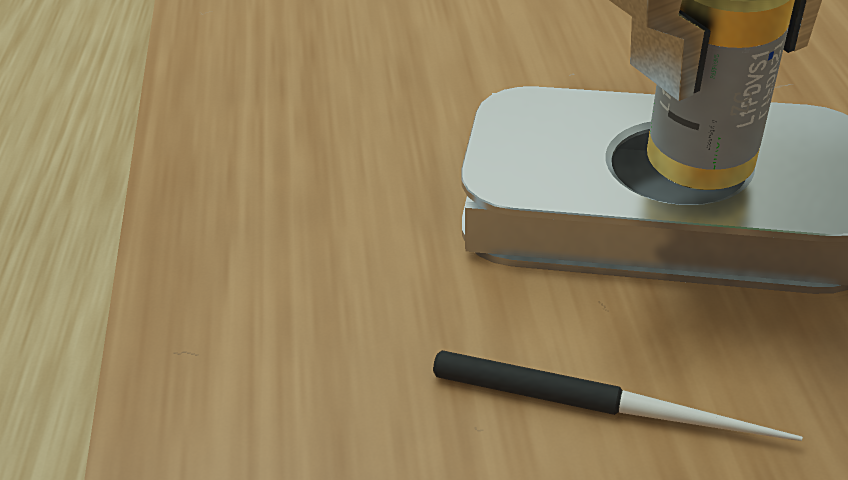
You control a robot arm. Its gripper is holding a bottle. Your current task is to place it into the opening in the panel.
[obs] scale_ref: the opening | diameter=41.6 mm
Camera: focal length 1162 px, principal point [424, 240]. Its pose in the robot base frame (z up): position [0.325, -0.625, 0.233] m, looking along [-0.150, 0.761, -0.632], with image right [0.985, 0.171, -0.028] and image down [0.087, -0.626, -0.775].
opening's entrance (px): [679, 160]
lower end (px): [700, 159]
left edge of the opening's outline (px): [612, 152]
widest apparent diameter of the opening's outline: 137 px
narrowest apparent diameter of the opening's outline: 76 px
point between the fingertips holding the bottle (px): [719, 54]
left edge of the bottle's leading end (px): [653, 152]
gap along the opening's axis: 4.8 mm
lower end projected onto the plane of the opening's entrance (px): [698, 172]
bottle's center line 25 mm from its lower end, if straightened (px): [710, 88]
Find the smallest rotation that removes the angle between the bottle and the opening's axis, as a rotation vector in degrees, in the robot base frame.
[-4, -1, 0]
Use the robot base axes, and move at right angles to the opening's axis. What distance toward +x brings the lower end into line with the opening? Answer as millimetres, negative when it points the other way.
-5.7
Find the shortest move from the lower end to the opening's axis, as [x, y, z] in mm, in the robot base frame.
[-5.7, 5.5, 0.0]
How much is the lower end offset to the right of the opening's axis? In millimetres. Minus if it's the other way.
6.1
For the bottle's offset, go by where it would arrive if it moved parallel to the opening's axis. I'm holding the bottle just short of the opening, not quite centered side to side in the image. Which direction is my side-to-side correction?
Leftward.
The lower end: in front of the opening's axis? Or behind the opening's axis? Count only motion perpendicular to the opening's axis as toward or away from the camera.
in front
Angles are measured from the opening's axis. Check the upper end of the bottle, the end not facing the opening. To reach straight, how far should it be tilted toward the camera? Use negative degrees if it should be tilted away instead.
-4.1°
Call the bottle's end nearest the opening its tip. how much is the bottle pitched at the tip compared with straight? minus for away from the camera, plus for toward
-4.1°
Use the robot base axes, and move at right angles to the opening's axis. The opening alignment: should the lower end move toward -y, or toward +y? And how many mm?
5.5 mm +y
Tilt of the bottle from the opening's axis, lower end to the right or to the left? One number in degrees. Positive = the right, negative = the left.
-1.8
